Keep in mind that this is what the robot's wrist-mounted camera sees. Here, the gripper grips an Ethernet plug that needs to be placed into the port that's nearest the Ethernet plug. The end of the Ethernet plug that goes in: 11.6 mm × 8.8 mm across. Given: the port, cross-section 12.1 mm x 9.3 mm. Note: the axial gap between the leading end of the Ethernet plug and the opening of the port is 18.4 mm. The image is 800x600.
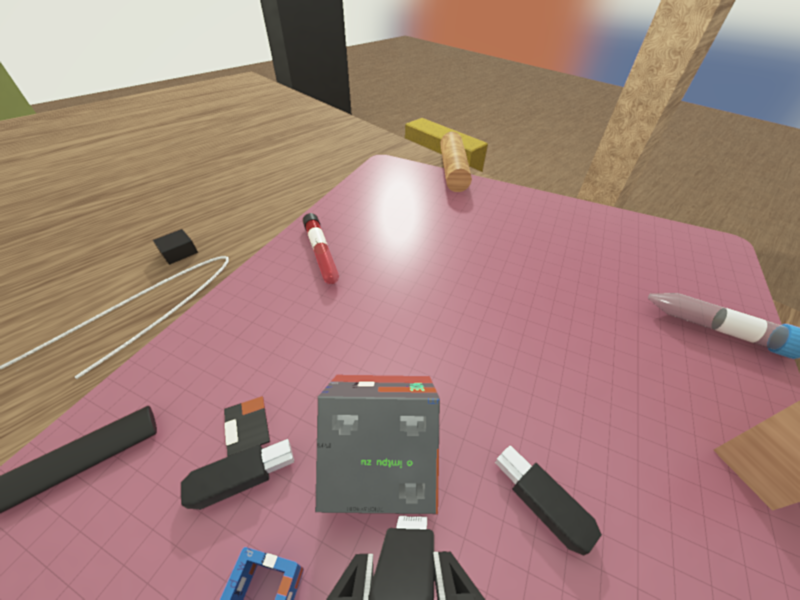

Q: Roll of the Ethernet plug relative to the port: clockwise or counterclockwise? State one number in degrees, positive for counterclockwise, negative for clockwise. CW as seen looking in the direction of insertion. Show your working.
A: Across its tip, its midline runs from [399, 524] to [427, 525]
Matched to the port, that would run from [399, 523] to [427, 526]
So it's rolled about 2° counterclockwise
=> 2
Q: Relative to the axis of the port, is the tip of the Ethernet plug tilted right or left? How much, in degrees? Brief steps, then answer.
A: Tip at [413, 525]
30 mm back along its center line: [406, 569]
If it were straight, that would be at [417, 580]
The difference has a component of 9.6 px left
At about 2.98 px/mm, that's 9.6 / 2.98 = 3.2 mm
Its tail end leans asin(3.2 / 30) = 6° that way, so its tip points right
=> right, 6 deg
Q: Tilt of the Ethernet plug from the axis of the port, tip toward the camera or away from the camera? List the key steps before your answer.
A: If it were straight, the Ethernet plug would be seen about 32° from end-on
It's seen about 25° from end-on
Its tail end leans 32 - 25 = 7° toward the camera, so its tip points away from the camera
=> away
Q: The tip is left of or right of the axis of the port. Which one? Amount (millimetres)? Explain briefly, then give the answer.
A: Tip at [413, 525], port at [411, 491]
Gap along the axis ≈ 18.4 mm
Pushed straight in, it lands at [411, 500]
Its miss has a component of 1.2 px left
Scale that way ≈ 2.12 px/mm
Offset = 1.2 / 2.12 = 0.6 mm
=> left, 0.6 mm
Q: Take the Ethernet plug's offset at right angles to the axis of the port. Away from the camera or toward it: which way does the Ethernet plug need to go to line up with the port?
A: toward
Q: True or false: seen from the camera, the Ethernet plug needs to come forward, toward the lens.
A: True
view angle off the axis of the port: 28 deg
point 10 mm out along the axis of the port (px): [412, 502]
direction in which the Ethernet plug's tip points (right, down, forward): [0.11, 0.13, 0.99]
